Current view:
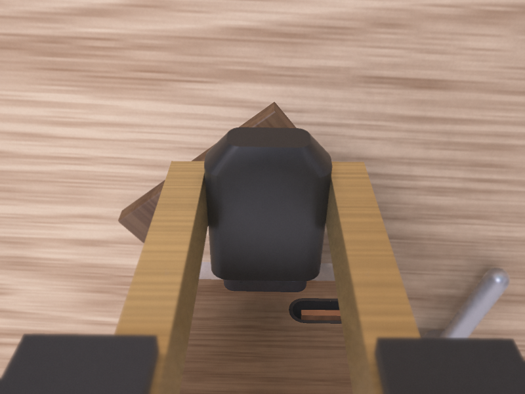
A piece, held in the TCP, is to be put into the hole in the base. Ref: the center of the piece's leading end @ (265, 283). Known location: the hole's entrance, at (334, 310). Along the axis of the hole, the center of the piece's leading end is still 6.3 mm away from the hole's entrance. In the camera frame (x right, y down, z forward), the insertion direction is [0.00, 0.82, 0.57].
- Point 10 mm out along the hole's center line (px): (338, 282)
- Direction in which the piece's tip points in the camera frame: [-0.01, 0.78, 0.62]
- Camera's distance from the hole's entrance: 14.1 cm
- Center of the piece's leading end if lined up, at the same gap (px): (336, 293)
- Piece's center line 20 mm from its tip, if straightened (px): (265, 222)
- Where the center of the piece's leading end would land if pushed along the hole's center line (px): (264, 300)
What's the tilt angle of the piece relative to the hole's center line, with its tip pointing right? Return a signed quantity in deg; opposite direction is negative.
-0.9
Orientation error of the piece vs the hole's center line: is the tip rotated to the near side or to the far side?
Far side
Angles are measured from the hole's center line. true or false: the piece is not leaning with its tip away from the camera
false
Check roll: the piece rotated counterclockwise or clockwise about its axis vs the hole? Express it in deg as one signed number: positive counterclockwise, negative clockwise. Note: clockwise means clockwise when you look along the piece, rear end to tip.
0.0
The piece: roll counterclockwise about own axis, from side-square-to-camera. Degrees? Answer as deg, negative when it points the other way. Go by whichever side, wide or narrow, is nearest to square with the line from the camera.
0.7
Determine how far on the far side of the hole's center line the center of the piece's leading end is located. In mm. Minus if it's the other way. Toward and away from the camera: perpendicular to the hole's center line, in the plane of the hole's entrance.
2
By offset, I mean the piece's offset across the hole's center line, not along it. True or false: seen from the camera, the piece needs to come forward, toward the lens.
True
